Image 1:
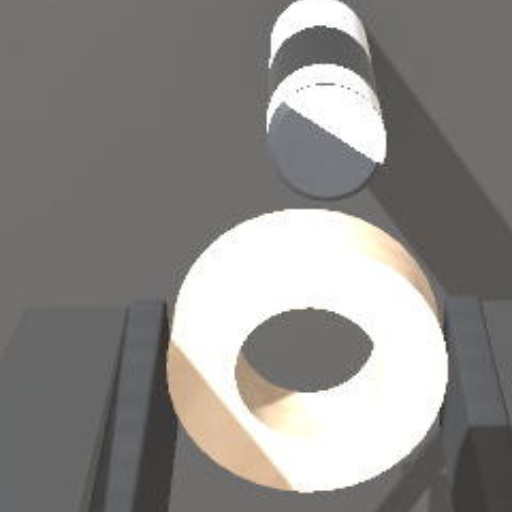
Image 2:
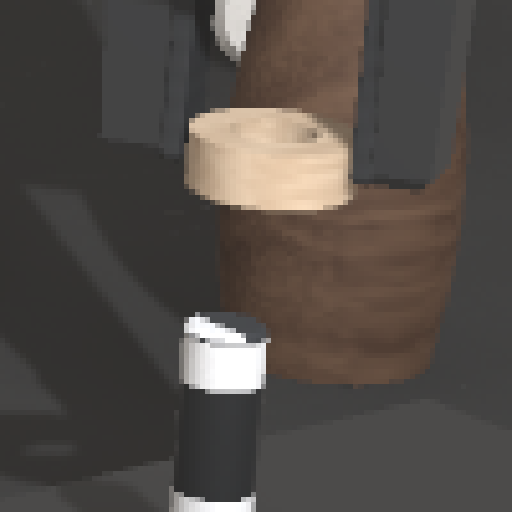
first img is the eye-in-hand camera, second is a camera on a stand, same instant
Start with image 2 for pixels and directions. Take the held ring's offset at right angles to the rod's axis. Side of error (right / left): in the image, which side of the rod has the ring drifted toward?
Right
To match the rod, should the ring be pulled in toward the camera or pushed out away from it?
Pulled in
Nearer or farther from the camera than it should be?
farther
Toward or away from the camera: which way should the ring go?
Toward the camera
